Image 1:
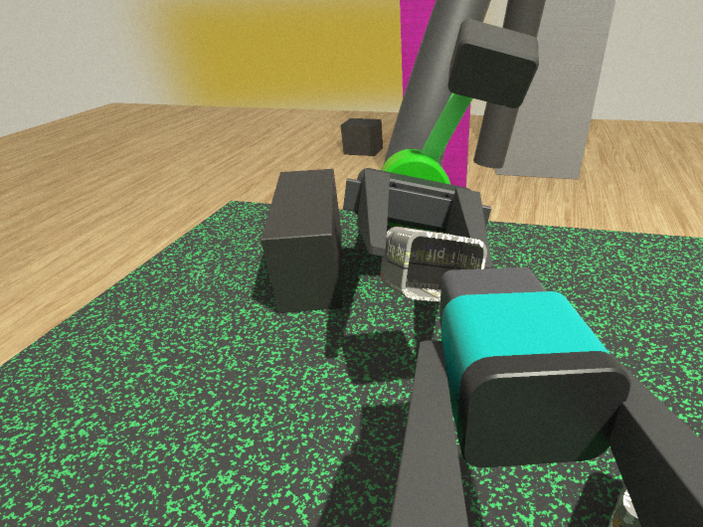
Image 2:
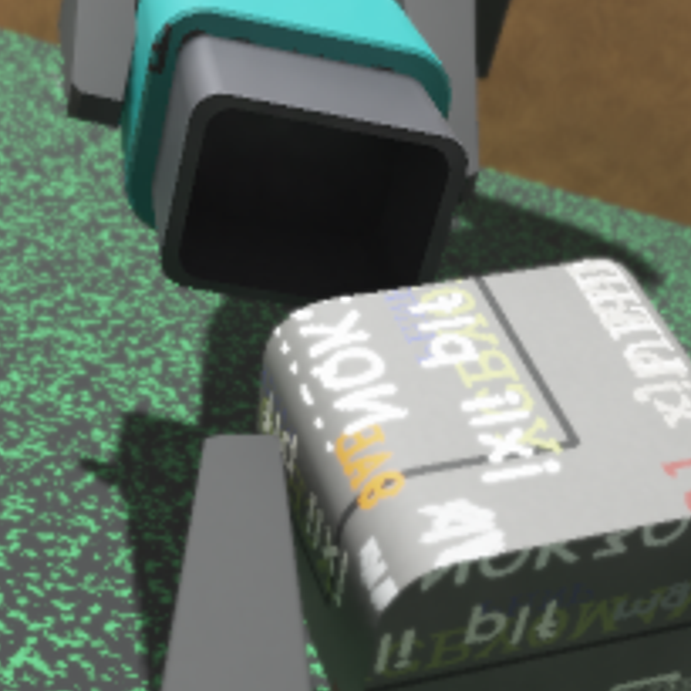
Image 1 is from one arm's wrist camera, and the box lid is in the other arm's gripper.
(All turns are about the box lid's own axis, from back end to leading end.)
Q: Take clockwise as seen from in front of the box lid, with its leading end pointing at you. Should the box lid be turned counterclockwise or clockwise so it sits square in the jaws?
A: Clockwise
